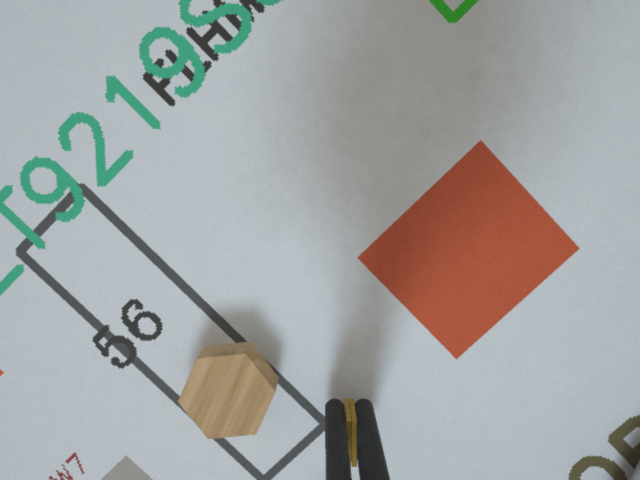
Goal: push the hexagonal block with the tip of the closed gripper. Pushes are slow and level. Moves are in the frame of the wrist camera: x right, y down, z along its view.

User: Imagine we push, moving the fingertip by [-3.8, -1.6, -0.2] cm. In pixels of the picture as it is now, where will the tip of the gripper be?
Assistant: [249, 378]

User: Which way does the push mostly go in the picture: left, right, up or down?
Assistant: left

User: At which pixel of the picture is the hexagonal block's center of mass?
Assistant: [230, 389]

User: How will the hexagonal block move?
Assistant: It slides, and turns counterclockwise by about 30° (seen from above).
